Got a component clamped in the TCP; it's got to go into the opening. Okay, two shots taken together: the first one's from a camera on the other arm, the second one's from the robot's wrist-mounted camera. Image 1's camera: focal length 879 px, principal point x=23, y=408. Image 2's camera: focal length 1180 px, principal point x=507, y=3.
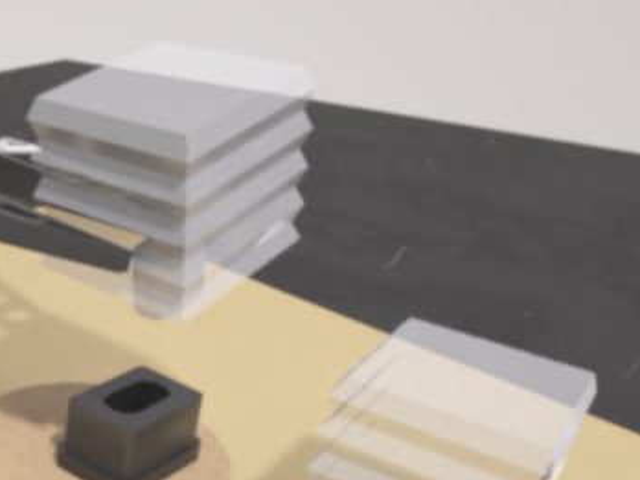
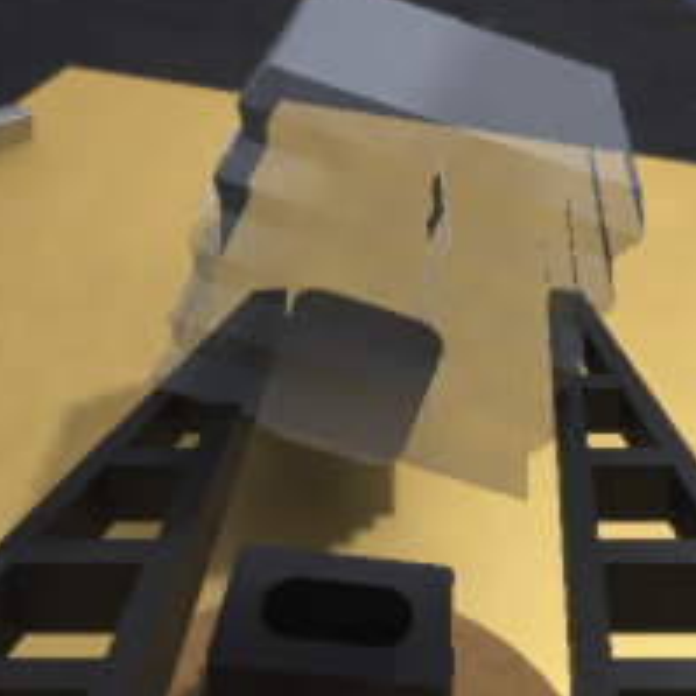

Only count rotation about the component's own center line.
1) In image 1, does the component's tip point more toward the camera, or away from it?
away
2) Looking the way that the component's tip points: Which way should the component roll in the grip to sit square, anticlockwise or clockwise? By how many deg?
0°
